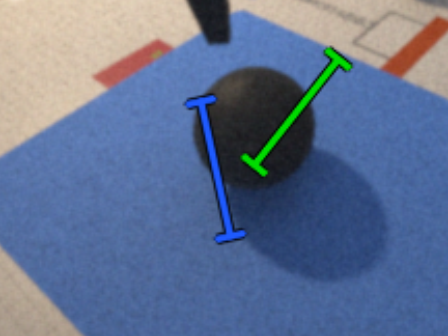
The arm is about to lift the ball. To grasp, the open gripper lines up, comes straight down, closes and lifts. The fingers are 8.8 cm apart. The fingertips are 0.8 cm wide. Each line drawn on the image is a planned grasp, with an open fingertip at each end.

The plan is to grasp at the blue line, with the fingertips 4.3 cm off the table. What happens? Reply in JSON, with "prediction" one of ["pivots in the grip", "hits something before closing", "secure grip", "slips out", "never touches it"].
{"prediction": "hits something before closing"}
